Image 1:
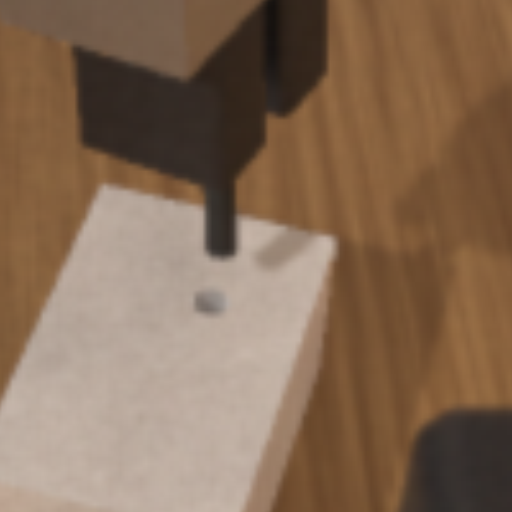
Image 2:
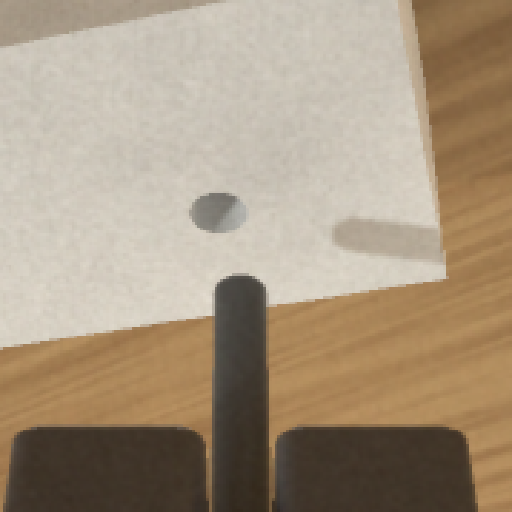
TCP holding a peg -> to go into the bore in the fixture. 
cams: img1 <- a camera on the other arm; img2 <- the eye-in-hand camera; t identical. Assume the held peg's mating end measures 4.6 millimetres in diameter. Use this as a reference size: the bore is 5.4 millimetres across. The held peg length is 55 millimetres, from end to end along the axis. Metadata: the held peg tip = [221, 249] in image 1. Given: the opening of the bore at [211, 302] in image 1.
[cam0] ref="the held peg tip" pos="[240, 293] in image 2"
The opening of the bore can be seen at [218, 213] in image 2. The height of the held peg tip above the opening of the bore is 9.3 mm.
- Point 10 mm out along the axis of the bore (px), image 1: [215, 253]
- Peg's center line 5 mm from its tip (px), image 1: [220, 222]
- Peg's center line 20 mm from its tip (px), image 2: [240, 478]
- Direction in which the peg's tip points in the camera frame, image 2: [0.00, -0.78, 0.62]
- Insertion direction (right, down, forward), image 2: [0.00, -0.84, 0.54]
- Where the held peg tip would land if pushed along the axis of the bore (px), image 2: [240, 213]
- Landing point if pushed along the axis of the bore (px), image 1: [218, 294]
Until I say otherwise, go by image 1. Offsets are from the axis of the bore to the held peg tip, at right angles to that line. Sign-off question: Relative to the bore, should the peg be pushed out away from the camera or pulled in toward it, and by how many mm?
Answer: In toward the camera, 1.7 mm
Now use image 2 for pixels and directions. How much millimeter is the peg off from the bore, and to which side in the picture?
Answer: 2.0 mm to the right
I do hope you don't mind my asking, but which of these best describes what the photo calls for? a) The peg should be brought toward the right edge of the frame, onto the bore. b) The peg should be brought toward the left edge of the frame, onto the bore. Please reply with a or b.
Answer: b
